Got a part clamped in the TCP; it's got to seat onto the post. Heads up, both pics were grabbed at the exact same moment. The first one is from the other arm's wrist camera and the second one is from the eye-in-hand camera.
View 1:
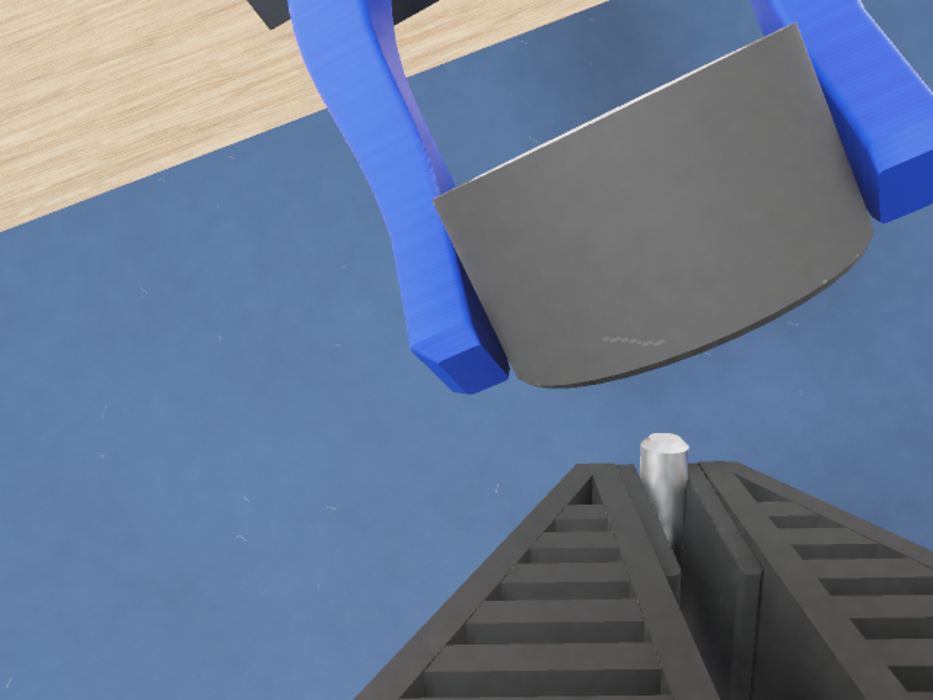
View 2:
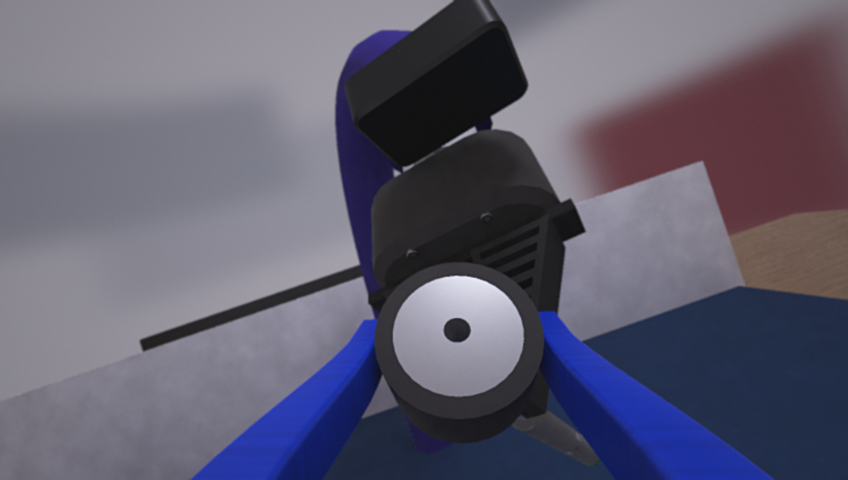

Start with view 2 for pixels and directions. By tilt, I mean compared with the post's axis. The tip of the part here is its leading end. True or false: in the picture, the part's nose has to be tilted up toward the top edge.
True
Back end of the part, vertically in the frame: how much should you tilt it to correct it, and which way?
3°, down
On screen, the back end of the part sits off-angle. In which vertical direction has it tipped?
Up
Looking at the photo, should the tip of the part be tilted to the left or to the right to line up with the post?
To the right.
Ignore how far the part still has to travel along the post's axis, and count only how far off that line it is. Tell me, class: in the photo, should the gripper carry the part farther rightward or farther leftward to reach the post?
It should carry it farther rightward.
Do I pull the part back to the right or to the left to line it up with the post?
right
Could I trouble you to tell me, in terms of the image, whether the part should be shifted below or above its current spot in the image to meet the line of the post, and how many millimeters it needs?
Below, 3.1 mm
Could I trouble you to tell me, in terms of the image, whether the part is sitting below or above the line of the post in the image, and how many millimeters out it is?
Above, 3.1 mm
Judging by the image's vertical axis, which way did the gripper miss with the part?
Up
